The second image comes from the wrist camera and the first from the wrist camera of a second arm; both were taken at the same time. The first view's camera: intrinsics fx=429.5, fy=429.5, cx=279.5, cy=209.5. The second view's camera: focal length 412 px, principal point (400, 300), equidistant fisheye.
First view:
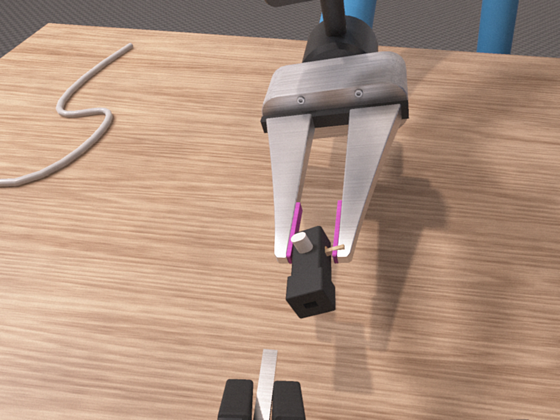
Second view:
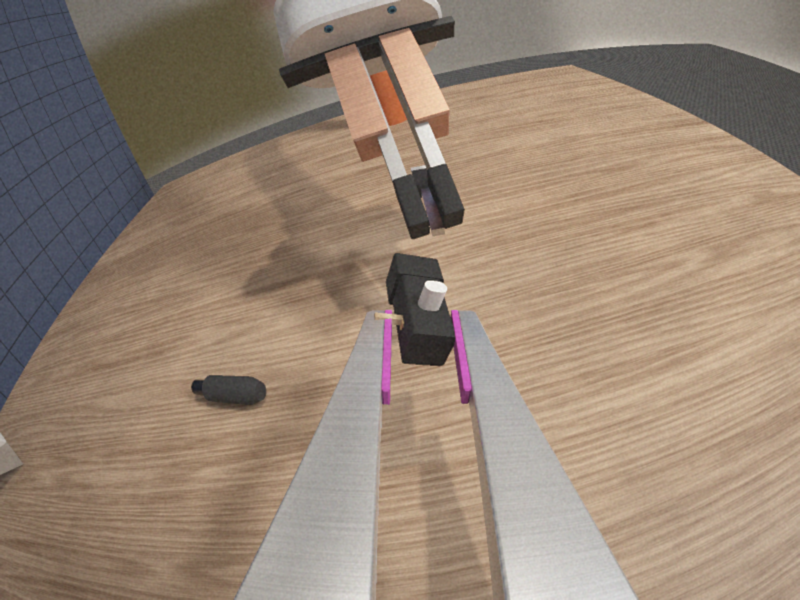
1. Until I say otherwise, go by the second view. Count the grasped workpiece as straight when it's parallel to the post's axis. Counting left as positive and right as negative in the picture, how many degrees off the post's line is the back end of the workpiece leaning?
-2°
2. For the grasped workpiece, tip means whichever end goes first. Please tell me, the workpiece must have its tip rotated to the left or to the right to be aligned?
To the right.
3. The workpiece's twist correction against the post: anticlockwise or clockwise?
The twist correction is anticlockwise.
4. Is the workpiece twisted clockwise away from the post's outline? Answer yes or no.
Yes
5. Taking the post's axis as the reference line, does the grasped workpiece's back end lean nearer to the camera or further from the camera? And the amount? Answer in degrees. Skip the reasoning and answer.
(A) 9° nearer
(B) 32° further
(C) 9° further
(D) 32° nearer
C
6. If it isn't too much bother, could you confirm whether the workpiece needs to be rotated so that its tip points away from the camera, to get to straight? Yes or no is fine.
Yes
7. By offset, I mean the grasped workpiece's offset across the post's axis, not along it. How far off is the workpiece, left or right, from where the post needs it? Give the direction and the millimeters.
12.9 mm left
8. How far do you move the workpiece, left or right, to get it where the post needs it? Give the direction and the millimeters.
12.9 mm right
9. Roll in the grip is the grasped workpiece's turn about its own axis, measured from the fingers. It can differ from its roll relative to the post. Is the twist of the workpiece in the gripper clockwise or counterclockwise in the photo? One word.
clockwise
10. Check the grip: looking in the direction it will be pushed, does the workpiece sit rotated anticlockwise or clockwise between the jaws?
It sits rotated clockwise between the jaws.
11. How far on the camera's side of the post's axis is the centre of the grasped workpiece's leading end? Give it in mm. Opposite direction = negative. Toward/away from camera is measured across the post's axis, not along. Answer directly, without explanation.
-2.8
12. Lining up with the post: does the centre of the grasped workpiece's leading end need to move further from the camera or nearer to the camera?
nearer
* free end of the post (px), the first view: (270, 351)
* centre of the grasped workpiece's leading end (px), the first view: (310, 305)
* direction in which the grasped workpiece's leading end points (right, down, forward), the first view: [-0.08, 0.64, -0.77]
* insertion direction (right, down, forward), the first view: [-0.12, 0.75, -0.65]
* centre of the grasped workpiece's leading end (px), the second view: (411, 270)
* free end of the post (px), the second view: (438, 232)
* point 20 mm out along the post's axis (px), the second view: (445, 255)
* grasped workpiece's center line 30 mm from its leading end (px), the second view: (424, 331)
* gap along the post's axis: 21.3 mm
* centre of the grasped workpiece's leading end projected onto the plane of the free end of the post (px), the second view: (408, 244)
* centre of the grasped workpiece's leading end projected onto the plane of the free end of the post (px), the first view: (306, 357)
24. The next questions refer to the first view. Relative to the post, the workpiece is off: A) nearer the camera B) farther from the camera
B
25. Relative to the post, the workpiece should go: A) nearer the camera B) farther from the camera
A
